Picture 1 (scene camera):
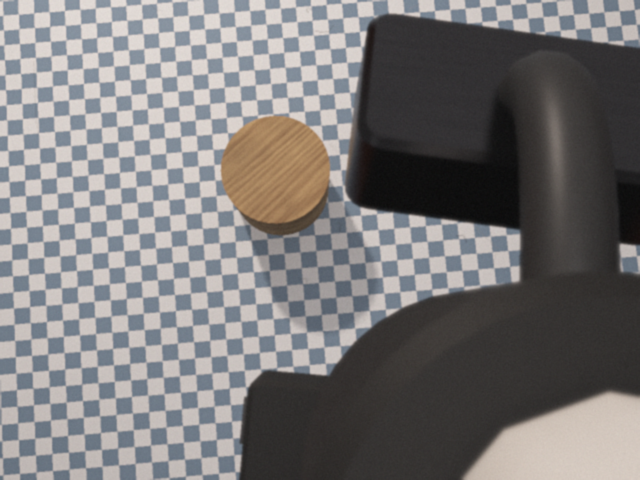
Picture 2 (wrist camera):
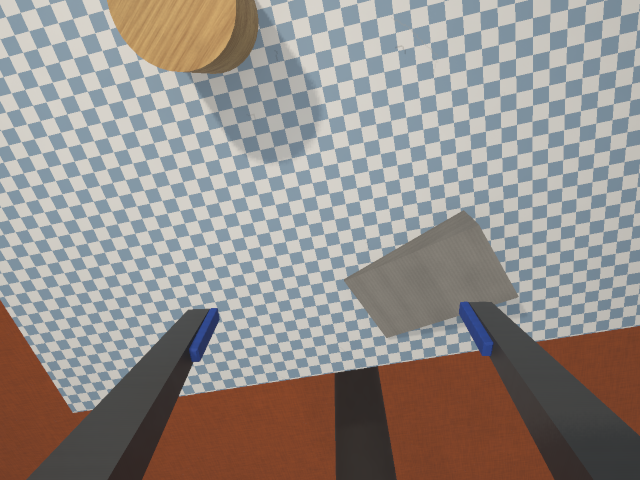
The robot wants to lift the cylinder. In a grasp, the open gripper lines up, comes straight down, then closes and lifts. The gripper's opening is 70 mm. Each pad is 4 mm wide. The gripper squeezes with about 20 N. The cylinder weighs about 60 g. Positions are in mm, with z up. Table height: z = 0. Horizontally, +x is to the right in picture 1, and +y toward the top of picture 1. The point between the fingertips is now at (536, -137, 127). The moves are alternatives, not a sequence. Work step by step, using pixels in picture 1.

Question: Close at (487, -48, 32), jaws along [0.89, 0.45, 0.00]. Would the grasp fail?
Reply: Open fingertips: (221, 226) and (348, 163)
Their height above the table: 32 mm
Way in: clear.
The fingers overlap it by 18 mm from their tips.
Width at the pads: 47 mm
Once gripped, the pads press on it about 20° from head-on.
Weight: about 60 g
Center of mass: (278, 179), 10 mm horizontally from the middle of where it's gripped
The pads can hold that.
Answer: No.

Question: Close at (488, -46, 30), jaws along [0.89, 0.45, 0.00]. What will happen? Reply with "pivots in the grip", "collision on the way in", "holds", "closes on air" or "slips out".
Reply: Open fingertips: (222, 222) and (350, 159)
Their height above the table: 30 mm
Way in: clear.
The fingers overlap it by 19 mm from their tips.
Width at the pads: 48 mm
Once gripped, the pads press on it about 15° from head-on.
Weight: about 60 g
Center of mass: (278, 179), 8 mm horizontally from the middle of where it's gripped
The pads can hold that.
Answer: holds

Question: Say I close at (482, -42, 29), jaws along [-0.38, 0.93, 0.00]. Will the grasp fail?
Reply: Open fingertips: (250, 119) and (302, 249)
Their height above the table: 29 mm
Way in: clear.
The fingers overlap it by 20 mm from their tips.
Width at the pads: 50 mm
Once gripped, the pads press on it about 5° from head-on.
Weight: about 60 g
Center of mass: (278, 179), 2 mm horizontally from the middle of where it's gripped
The pads can hold that.
Answer: No
